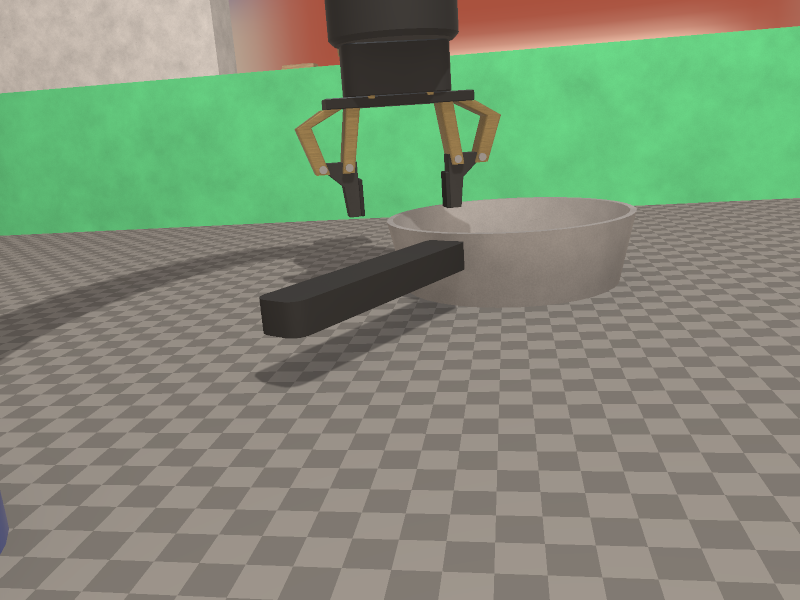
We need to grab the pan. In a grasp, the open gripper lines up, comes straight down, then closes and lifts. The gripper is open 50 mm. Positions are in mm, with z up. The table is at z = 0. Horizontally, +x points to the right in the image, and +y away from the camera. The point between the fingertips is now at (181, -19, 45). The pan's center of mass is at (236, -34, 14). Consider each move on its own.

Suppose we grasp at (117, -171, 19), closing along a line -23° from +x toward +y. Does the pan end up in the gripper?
No.

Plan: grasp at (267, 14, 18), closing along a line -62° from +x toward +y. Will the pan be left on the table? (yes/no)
yes

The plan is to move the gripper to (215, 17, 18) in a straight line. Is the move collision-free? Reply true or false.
false

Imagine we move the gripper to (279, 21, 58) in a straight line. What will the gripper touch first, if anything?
Nothing

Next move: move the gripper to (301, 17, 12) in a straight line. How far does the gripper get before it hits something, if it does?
About 18 mm
